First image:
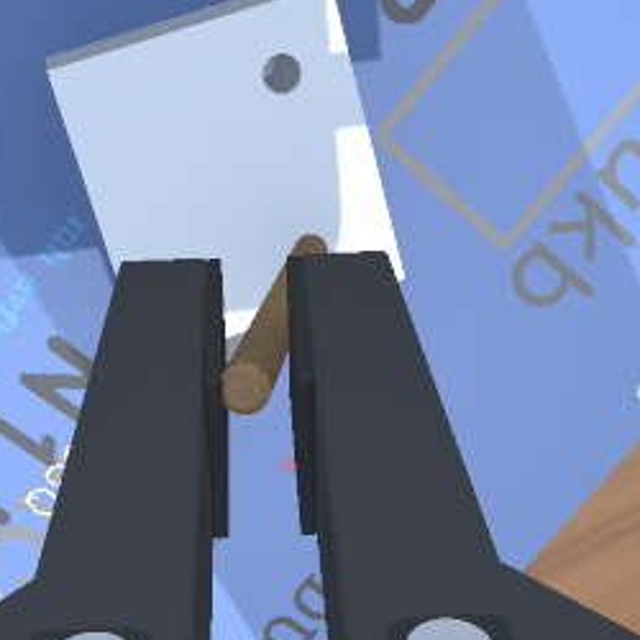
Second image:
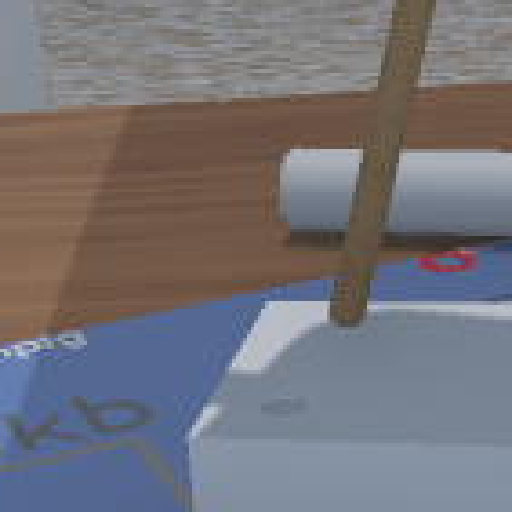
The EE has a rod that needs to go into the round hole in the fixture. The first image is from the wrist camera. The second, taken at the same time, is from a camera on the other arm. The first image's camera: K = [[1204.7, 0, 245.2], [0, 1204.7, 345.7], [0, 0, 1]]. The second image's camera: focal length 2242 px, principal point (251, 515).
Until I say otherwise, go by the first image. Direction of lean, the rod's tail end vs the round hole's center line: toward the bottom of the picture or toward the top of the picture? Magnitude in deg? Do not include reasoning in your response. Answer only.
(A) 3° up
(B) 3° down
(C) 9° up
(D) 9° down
A
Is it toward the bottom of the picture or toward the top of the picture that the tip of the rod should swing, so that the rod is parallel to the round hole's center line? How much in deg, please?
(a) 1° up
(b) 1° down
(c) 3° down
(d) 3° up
d
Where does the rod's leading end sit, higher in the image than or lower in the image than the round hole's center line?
Lower
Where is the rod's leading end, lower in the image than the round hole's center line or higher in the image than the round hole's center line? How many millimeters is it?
Lower, 22.8 mm
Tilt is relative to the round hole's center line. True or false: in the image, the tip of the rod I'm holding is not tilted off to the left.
True
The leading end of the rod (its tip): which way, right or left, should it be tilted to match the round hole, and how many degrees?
Left, 17°
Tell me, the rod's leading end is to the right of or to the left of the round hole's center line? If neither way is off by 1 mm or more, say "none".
Right
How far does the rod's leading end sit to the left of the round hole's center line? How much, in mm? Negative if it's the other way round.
-4.0
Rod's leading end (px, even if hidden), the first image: (311, 249)
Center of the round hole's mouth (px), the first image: (282, 73)
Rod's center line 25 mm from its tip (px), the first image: (293, 287)
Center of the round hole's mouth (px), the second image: (284, 405)
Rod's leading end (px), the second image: (344, 321)
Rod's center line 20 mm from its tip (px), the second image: (376, 177)
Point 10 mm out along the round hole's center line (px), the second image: (277, 323)
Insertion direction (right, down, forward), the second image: [0.08, 0.89, 0.45]
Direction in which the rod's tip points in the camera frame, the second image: [-0.16, 0.78, 0.60]
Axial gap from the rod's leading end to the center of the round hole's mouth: 0.9 mm
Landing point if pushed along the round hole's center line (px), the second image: (345, 327)
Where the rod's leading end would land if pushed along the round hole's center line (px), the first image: (309, 247)
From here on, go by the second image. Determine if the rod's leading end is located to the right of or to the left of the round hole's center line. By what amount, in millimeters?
Right, 7.8 mm
